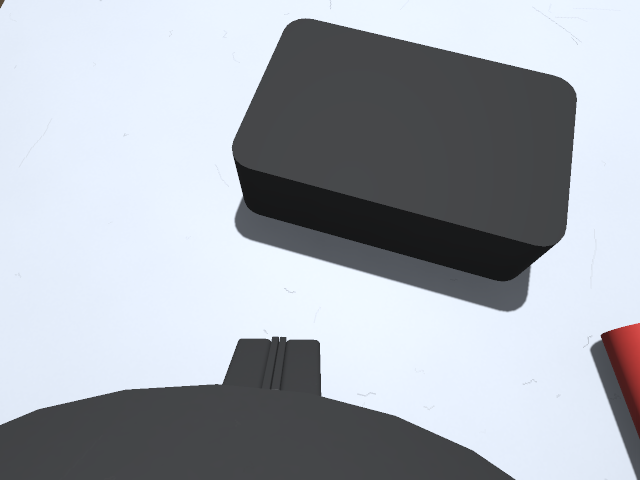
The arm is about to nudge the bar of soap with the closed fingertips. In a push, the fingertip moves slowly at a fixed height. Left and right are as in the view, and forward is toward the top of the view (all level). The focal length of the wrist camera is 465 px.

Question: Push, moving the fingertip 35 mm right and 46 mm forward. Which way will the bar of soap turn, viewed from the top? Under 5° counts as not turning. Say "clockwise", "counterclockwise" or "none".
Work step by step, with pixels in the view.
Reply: The push goes from (279, 387) to (422, 201).
In the view, it goes mostly up.
The center of mass is at (402, 146).
The push's line passes right of the center of mass.
Pushing up, right of the center of mass, turns it counterclockwise.
Answer: counterclockwise

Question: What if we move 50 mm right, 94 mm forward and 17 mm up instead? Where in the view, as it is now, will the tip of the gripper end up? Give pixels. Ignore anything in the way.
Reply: (475, 11)

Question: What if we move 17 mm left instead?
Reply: (201, 387)
